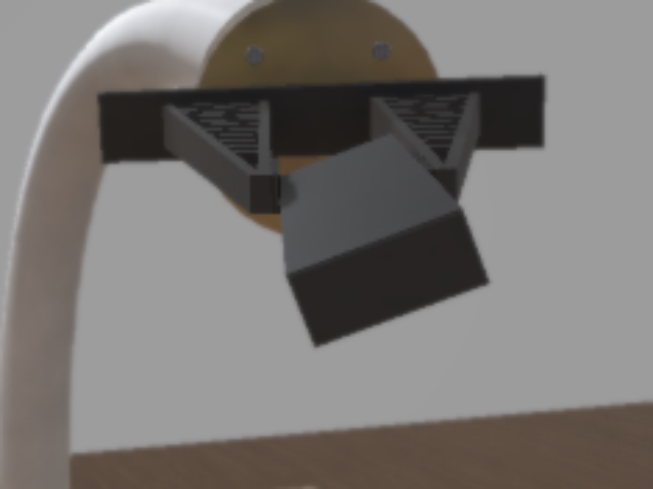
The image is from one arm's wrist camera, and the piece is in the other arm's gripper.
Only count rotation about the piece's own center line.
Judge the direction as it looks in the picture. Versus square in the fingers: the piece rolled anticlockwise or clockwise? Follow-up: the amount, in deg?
20° anticlockwise

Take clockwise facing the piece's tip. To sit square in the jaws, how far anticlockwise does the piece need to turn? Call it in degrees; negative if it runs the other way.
-20

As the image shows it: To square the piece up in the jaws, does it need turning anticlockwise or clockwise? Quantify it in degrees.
20° clockwise
